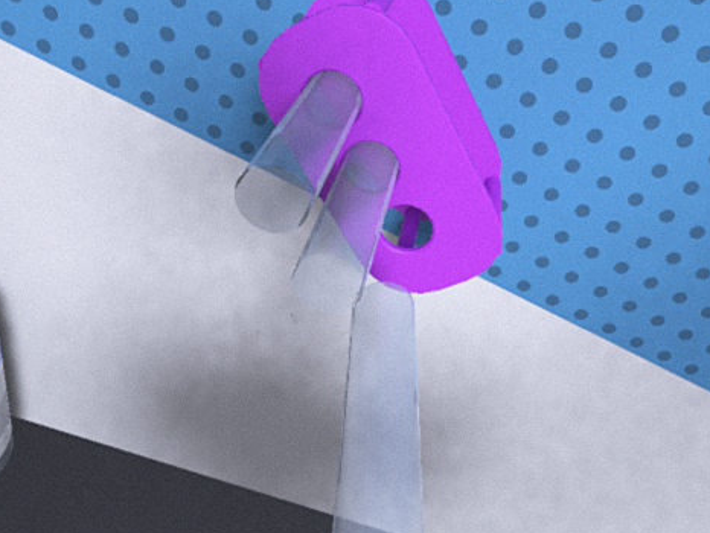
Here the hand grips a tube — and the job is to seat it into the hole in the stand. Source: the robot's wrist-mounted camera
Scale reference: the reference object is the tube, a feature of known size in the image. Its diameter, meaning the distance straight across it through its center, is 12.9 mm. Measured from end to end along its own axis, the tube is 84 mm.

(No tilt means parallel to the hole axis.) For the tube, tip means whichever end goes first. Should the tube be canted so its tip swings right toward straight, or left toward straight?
Right

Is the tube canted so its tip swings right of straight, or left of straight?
Left

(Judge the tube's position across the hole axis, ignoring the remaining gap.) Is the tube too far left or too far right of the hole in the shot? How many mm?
Left, 1.1 mm

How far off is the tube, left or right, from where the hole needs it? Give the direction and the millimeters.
1.1 mm left

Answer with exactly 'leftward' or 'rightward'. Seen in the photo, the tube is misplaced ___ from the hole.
leftward
